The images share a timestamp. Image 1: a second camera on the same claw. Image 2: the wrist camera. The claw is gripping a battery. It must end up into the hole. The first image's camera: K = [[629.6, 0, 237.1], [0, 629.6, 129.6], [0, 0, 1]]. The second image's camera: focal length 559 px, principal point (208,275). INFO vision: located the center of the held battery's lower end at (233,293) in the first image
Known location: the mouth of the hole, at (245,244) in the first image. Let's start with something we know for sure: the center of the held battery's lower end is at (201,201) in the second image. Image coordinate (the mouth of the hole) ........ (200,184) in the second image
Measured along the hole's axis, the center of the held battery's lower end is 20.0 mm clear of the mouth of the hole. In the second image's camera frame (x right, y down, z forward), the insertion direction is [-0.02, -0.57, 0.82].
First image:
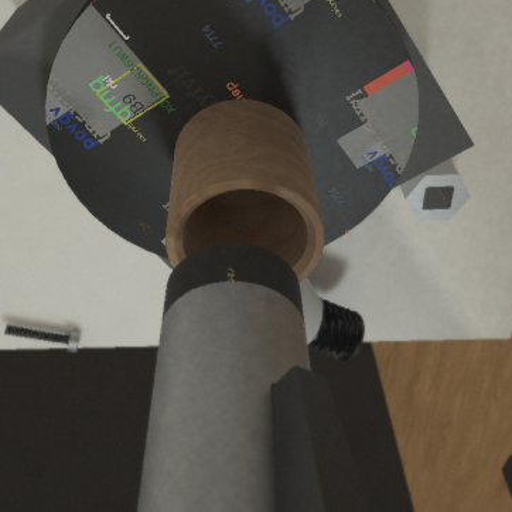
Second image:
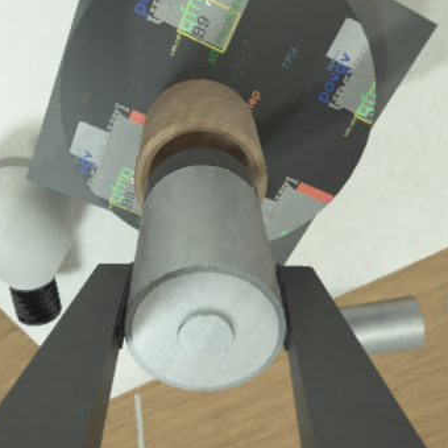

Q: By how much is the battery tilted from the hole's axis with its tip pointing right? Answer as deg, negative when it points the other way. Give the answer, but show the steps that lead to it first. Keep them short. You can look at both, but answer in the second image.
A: Tip at (201,201)
50 mm back along its center line: (204,301)
If it were straight, that would be at (203,306)
The difference has a component of 0.7 px right
At about 4.56 px/mm, that's 0.7 / 4.56 = 0.2 mm
Its back end leans asin(0.2 / 50) = 0° that way
Answer: 0

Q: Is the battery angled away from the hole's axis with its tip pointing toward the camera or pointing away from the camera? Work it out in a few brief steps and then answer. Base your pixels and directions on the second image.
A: Tip at (201,201)
50 mm back along its center line: (204,301)
If it were straight, that would be at (203,306)
The difference has a component of 4.9 px toward the camera
At about 3.6 px/mm, that's 4.9 / 3.6 = 1.4 mm
Its back end leans asin(1.4 / 50) = 2° that way, so its tip points away from the camera
Answer: away

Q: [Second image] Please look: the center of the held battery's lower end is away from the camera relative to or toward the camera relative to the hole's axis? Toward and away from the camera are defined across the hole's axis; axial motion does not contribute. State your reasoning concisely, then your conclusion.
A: The second image: tip at (201,201), hole at (200,184)
The first image: tip at (233,293), hole at (245,244)
Let g be the gap along the axis, d the offset away from the second image's camera, and s the offset to the right in the second image
s ≈ 0.1 mm
In the second image it looks 4.8 mm out along the axis: 0.43 g + 0.9 d = 4.8
In the first image it looks 11.6 mm out along the axis: 0.67 g + 0.4 d - 0.63 s = 11.6
Solving: g = 19.9 mm, d = -4.2 mm
Answer: toward
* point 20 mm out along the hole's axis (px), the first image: (248,299)
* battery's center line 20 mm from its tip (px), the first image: (232,360)
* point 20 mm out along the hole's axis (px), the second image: (201,214)
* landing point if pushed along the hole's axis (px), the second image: (200,172)
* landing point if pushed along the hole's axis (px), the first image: (231,238)
